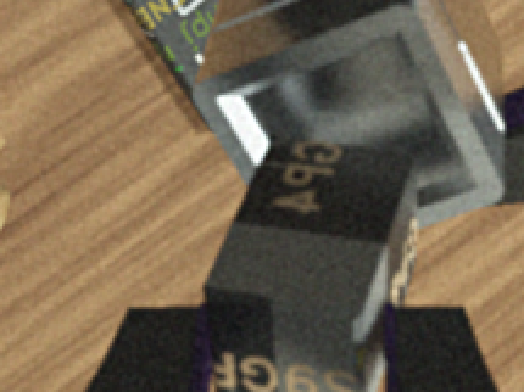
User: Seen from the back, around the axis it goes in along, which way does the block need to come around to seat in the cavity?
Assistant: Counterclockwise

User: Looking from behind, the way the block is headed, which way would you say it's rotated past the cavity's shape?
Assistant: Clockwise.

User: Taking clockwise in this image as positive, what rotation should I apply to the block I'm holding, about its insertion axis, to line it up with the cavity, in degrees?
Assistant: -25°

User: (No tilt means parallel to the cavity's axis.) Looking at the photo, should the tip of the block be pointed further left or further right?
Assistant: It should be pointed further left.

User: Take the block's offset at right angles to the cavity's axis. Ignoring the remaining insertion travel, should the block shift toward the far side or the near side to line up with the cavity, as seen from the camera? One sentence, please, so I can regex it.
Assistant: It should shift toward the near side.

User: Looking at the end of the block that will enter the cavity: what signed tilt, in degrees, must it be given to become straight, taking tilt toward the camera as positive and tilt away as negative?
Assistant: -6°
